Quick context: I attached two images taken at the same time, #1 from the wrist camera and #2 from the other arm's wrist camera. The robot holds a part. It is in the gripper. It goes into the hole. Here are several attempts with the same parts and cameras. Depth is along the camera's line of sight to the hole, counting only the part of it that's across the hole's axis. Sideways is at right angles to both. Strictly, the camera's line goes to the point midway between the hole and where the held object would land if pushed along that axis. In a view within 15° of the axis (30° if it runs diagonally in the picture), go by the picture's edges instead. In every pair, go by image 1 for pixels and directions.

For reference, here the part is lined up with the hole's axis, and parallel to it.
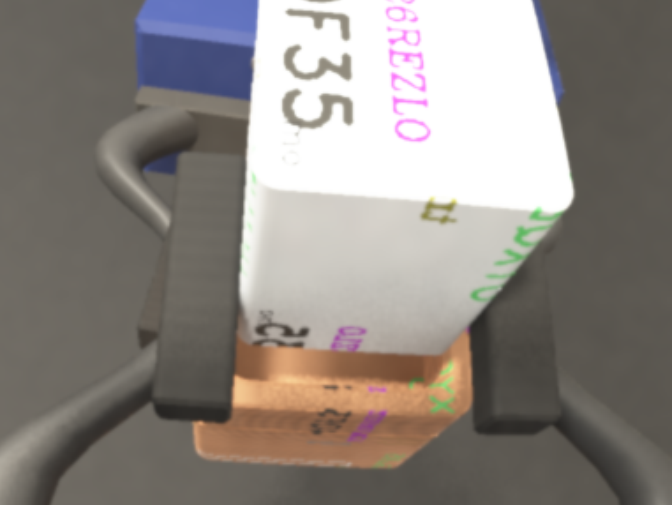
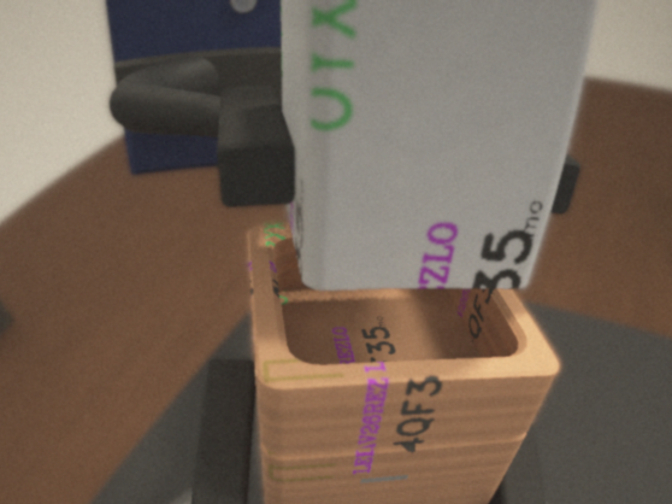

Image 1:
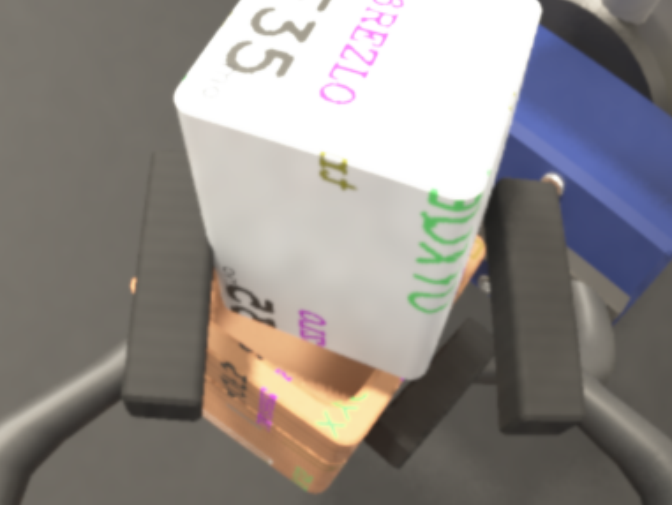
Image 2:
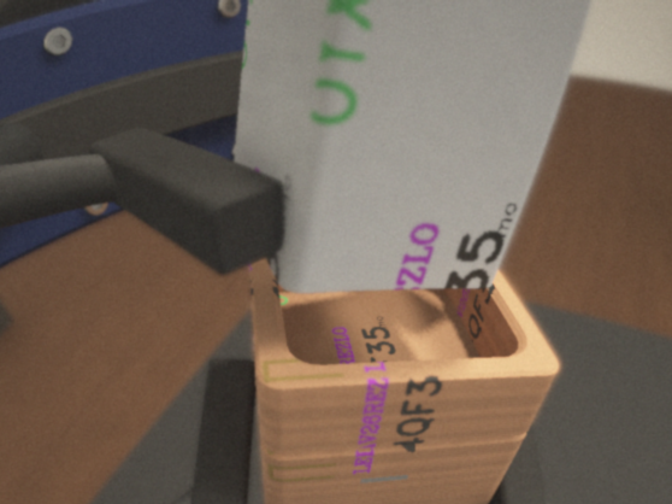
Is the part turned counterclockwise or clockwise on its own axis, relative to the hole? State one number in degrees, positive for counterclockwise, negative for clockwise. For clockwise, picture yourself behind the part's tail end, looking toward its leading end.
11
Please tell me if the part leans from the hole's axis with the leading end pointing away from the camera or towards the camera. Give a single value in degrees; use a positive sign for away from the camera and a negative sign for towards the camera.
-2
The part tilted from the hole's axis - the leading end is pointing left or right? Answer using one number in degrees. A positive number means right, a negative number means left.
7
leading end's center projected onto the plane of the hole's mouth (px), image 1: (348, 284)
